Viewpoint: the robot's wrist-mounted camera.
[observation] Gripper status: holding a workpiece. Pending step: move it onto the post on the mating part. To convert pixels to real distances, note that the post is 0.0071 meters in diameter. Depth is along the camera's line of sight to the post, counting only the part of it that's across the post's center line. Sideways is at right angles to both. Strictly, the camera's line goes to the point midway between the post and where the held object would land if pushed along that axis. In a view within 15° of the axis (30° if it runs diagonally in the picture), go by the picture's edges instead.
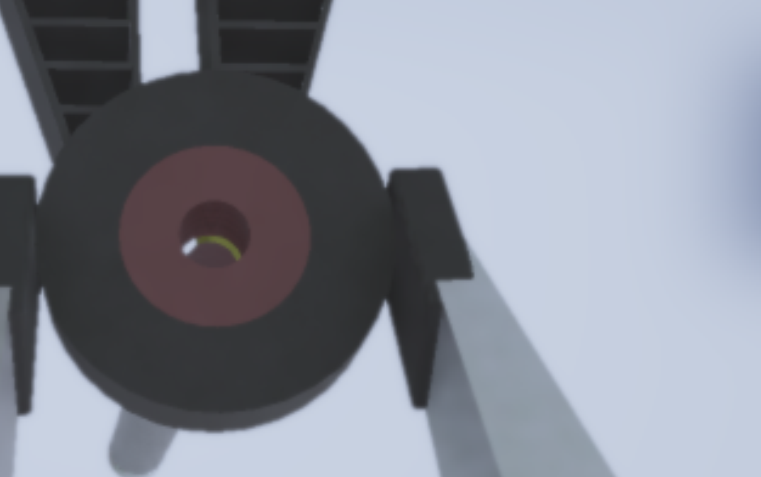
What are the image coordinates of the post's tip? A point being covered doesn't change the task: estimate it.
(210, 268)
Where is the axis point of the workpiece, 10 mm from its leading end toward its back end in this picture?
(213, 242)
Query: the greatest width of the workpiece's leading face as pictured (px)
337
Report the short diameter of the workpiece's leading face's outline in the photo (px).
319
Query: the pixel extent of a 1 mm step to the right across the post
7.8
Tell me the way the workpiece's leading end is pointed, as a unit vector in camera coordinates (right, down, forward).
[0.02, 0.32, 0.95]
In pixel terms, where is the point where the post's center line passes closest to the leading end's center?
(212, 263)
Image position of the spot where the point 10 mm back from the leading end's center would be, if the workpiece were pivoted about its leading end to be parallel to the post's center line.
(219, 243)
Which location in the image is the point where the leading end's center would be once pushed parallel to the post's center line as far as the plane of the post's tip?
(208, 271)
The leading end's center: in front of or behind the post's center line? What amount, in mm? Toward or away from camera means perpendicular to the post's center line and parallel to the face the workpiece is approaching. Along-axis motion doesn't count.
1 mm in front
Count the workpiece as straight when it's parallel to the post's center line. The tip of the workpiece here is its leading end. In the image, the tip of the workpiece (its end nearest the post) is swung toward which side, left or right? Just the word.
right
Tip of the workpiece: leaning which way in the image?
Right
